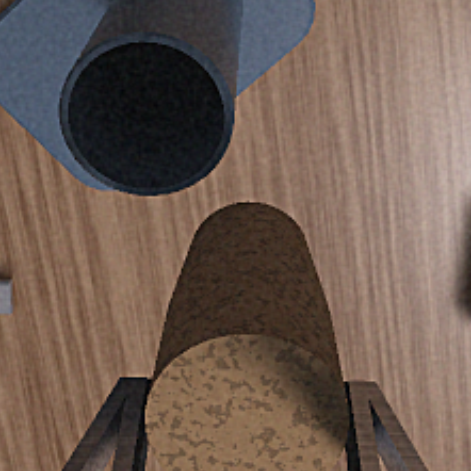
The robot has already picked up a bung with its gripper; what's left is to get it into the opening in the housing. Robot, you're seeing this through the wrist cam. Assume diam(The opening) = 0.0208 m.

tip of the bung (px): (249, 255)
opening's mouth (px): (146, 117)
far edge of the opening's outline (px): (137, 188)
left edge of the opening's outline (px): (68, 105)
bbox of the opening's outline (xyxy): [68, 42, 224, 188]
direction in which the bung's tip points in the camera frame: [0.01, -0.30, 0.95]
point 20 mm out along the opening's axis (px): (125, 181)
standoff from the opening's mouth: 2 mm
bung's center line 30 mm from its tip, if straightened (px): (245, 395)
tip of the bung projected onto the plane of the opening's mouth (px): (249, 249)

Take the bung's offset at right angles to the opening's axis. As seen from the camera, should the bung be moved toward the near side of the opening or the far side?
near

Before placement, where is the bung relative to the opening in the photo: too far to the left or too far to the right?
It's too far to the right.

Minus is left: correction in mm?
-16 mm
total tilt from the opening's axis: 0.9°
